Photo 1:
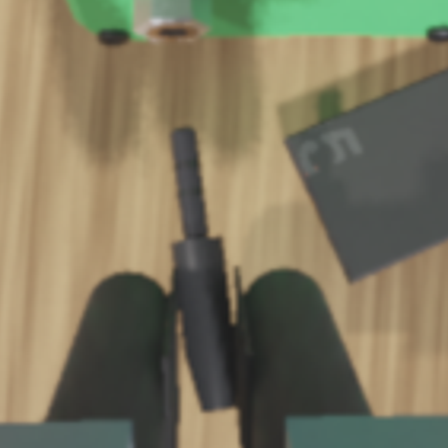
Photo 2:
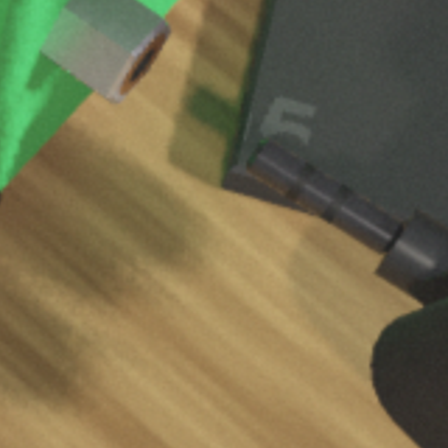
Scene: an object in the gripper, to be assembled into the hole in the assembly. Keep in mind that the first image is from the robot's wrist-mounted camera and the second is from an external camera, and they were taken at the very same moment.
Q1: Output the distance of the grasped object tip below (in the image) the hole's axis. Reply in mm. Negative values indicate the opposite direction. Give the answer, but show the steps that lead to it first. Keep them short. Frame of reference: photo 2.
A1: Tip at (253, 152), hole at (142, 64)
Gap along the axis ≈ 11.8 mm
Pushed straight in, it lands at (142, 74)
Its miss has a component of 8.0 px down in the image
Scale that way ≈ 11.46 px/mm
Offset = 8.0 / 11.46 = 0.7 mm
Answer: 0.7
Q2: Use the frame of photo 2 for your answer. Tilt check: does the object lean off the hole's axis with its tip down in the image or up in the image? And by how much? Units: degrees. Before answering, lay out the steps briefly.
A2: Tip at (253, 152)
10 mm back along its center line: (354, 215)
If it were straight, that would be at (350, 220)
The difference has a component of 6.1 px up in the image
At about 11.76 px/mm, that's 6.1 / 11.76 = 0.5 mm
Its rear end leans asin(0.5 / 10) = 3° that way, so its tip points down in the image
Answer: 3° down
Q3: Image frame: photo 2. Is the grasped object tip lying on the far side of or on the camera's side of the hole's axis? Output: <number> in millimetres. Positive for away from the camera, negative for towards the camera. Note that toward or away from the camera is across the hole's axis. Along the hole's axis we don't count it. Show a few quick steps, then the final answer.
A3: Photo 2: tip at (253, 152), hole at (142, 64)
Photo 1: tip at (182, 128), hole at (172, 32)
Let g be the gap along the axis, d the offset away from photo 2's camera, and s the offset downward in photo 2
s ≈ 0.7 mm
In photo 2 it looks 12.1 mm out along the axis: 0.98 g + 0.19 d = 12.1
In photo 1 it looks 0.9 mm across the axis (right is positive): 0.56 d - 0.83 s = 0.9
Solving: g = 11.8 mm, d = 2.6 mm
Answer: 2.6
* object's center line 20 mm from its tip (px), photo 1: (202, 287)
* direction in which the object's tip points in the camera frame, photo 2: [-0.81, -0.54, 0.23]
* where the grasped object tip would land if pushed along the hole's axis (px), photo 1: (180, 38)
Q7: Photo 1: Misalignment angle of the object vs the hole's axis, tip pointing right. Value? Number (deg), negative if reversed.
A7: -6
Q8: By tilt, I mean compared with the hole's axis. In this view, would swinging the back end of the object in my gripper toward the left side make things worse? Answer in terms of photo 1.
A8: No
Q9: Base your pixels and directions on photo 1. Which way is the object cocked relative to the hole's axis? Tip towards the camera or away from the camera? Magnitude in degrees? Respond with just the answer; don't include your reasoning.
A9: 4° towards
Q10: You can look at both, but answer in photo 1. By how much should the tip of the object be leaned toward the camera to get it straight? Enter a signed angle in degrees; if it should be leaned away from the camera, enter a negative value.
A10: -4°
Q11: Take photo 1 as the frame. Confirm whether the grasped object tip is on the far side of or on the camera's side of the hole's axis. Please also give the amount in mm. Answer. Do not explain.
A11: 2.6 mm to the far side
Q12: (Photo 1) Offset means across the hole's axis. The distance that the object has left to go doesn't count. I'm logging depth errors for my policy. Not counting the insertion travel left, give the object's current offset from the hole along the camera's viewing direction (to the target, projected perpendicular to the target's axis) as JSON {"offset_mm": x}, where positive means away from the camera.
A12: {"offset_mm": 2.6}
